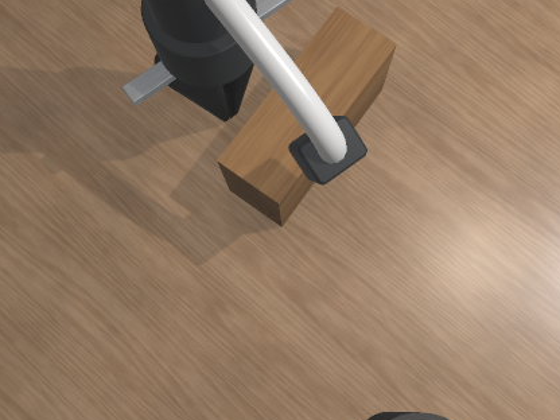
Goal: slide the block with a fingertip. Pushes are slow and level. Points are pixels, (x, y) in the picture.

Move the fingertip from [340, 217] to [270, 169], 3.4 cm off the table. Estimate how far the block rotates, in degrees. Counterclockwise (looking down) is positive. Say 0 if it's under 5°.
-22

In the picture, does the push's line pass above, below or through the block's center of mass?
Below it

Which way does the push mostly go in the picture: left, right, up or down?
left
